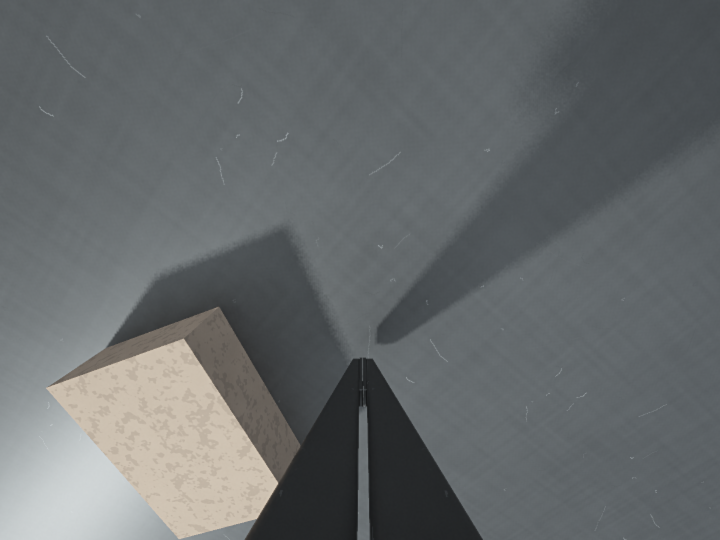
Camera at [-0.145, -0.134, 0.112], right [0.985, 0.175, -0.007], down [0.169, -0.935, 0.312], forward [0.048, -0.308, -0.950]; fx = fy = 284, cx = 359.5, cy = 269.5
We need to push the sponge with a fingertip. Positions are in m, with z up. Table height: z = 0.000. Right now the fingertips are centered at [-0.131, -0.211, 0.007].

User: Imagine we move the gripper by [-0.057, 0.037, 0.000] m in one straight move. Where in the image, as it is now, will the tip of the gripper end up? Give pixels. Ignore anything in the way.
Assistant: [233, 263]

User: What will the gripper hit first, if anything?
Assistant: Nothing

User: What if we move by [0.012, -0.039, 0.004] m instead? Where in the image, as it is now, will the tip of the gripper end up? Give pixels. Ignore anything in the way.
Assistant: [373, 444]

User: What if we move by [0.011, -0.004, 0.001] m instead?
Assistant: [386, 377]
